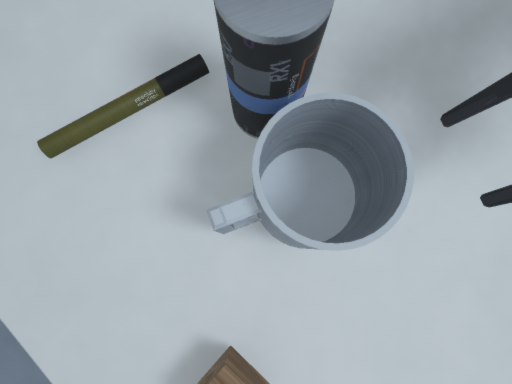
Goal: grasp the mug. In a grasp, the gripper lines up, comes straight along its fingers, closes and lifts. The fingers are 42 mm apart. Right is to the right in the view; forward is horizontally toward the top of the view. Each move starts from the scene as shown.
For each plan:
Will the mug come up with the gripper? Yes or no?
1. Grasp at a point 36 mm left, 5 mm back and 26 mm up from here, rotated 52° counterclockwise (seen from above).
No
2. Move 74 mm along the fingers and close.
No
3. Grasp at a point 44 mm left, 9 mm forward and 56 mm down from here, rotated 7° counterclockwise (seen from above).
No
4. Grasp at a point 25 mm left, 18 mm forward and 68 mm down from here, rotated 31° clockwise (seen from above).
No
